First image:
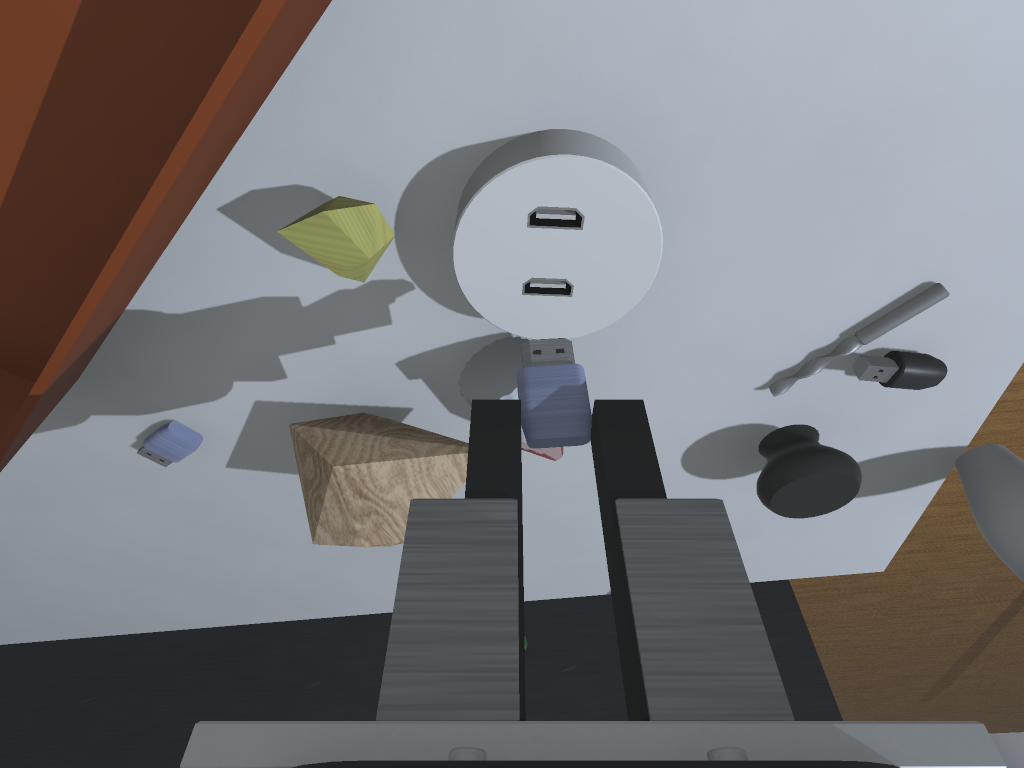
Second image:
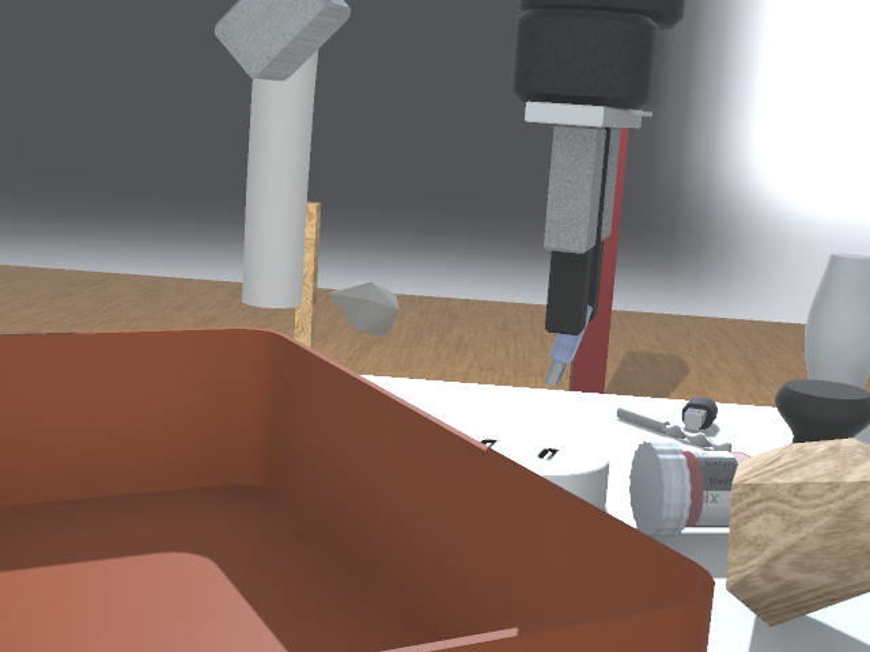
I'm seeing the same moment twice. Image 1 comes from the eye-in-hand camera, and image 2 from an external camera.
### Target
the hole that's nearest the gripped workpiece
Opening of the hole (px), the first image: (548, 287)
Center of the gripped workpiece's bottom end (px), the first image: (546, 342)
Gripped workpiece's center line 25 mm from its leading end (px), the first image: (556, 425)
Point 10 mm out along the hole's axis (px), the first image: (549, 306)
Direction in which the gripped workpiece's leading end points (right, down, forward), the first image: [-0.07, -0.88, 0.47]
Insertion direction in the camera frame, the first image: [0.00, -0.71, 0.71]
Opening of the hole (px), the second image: (547, 453)
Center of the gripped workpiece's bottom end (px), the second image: (551, 381)
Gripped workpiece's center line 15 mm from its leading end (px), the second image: (567, 343)
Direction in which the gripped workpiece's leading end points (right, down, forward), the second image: [-0.35, 0.92, 0.18]
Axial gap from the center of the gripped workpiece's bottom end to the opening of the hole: 27.3 mm
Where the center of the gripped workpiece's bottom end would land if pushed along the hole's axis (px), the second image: (545, 454)
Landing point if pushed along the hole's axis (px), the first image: (542, 286)

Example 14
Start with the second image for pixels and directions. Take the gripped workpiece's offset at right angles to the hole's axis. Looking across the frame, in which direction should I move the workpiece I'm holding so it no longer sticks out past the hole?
To the right.

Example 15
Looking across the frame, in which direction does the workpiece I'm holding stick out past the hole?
To the left.

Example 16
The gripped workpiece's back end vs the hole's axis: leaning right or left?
Right

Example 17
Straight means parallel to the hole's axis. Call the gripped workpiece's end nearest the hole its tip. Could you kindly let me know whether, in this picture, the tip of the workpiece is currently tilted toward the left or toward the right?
The tip is tilted toward the left.

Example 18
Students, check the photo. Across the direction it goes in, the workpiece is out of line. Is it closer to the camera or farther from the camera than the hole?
Closer
